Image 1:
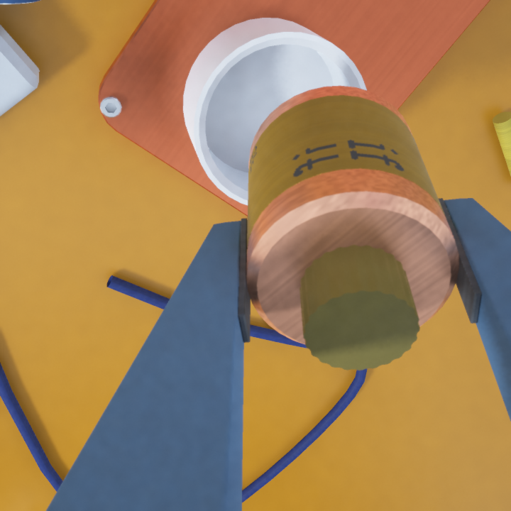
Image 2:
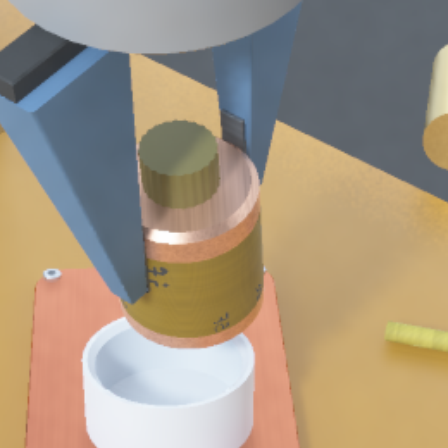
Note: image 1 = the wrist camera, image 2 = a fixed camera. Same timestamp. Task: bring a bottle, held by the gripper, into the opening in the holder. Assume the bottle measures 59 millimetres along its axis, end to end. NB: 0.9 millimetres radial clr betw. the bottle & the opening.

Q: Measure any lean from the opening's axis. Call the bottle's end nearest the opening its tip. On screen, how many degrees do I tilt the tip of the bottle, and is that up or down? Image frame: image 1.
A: 10°, down
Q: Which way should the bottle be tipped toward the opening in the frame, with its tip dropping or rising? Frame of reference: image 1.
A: dropping
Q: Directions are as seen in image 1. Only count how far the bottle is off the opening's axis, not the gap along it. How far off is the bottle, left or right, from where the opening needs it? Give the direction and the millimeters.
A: 7 mm right
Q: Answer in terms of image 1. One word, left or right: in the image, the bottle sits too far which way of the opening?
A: right
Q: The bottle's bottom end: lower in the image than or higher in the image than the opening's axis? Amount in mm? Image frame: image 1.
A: 3 mm lower
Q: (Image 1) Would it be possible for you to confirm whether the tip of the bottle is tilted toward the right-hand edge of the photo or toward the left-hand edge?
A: It is tilted toward the right-hand edge.
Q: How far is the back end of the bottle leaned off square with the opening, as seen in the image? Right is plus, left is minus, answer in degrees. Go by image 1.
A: -13°
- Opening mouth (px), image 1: (284, 127)
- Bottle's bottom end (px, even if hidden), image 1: (330, 159)
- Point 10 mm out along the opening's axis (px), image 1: (294, 139)
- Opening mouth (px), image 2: (168, 357)
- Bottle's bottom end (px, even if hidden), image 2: (192, 298)
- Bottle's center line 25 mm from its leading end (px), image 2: (186, 237)
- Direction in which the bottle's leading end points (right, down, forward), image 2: [-0.03, 0.61, 0.79]
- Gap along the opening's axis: 19 mm
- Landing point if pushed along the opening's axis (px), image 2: (193, 351)
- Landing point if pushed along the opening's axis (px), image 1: (308, 135)
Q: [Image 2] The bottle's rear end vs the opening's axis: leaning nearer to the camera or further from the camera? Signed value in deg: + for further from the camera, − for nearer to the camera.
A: -16
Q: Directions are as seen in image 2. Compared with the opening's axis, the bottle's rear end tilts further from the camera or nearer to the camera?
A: Nearer
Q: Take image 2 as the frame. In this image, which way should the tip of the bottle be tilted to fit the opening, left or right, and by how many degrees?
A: Left, 3 degrees
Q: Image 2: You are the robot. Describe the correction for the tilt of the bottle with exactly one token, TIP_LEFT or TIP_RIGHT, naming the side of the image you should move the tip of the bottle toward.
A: TIP_LEFT
